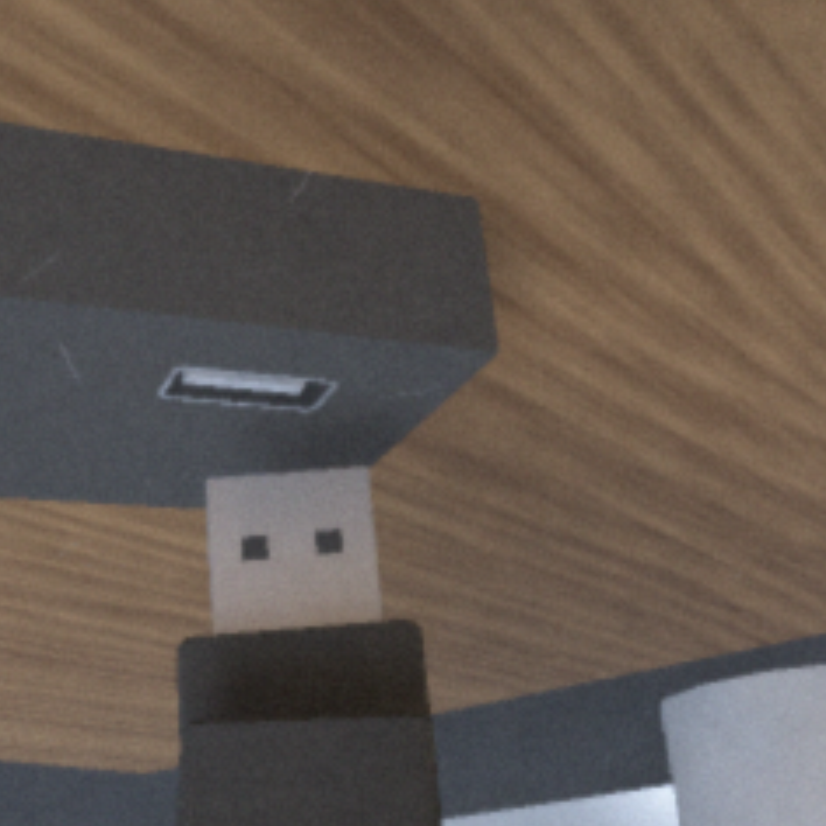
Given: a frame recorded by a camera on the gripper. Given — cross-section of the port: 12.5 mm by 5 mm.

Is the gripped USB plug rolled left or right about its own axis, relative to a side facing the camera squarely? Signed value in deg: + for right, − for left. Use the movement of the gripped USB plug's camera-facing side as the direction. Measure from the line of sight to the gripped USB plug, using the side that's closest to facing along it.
-2
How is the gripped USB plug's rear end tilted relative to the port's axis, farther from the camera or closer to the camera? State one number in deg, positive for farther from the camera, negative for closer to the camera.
0
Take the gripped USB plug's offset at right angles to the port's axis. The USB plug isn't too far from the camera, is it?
No, it isn't.
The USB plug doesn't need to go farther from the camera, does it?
Yes, it does.
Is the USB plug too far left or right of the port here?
right
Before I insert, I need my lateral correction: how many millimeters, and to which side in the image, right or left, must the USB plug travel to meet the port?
2.6 mm, left
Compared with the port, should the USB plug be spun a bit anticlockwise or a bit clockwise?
clockwise
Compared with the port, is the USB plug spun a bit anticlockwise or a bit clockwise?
anticlockwise
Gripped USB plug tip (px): (288, 481)
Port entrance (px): (248, 389)
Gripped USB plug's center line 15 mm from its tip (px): (302, 680)
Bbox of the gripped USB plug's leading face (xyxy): [204, 463, 369, 497]
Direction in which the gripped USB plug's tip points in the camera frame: [-0.07, -0.93, 0.35]
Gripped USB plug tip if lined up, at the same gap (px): (254, 491)
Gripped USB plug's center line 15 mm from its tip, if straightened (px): (302, 680)
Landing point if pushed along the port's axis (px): (280, 377)
